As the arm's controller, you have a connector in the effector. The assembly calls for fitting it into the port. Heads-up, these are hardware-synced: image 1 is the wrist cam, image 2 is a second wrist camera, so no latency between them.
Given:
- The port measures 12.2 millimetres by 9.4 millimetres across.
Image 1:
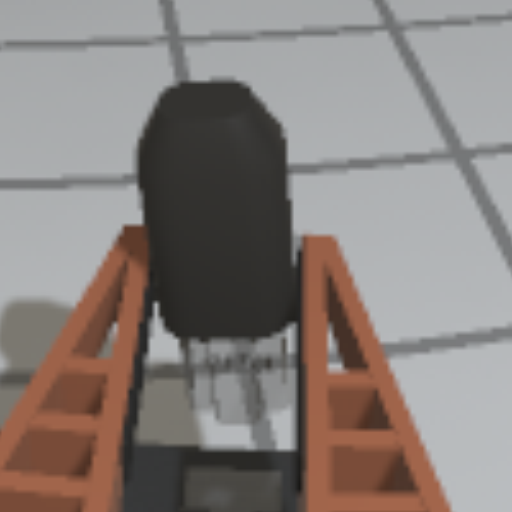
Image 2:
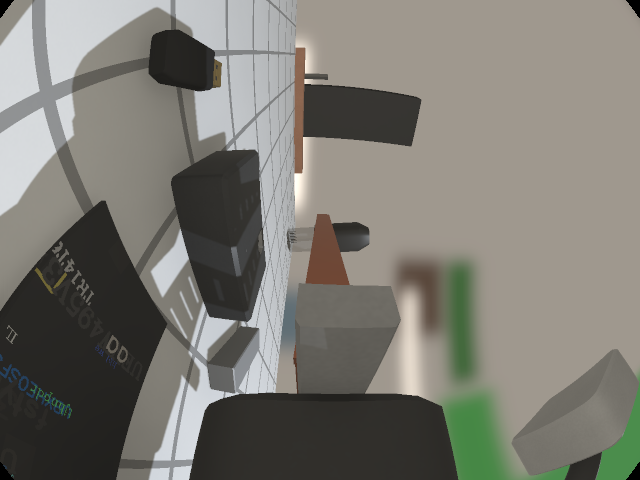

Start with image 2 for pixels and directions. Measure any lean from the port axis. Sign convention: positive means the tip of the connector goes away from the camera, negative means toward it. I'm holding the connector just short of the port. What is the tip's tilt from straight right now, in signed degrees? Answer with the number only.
3.6
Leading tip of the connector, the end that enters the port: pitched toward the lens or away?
Away
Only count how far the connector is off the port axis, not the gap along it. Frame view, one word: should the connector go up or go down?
down
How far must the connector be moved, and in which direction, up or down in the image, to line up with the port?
2 mm down
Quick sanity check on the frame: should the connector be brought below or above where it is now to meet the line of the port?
Below
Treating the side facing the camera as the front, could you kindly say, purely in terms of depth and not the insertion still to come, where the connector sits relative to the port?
Behind it
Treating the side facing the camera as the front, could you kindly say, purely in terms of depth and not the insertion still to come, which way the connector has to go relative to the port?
Toward the front
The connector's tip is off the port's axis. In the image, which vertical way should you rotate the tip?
Up
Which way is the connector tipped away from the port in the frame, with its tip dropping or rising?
dropping
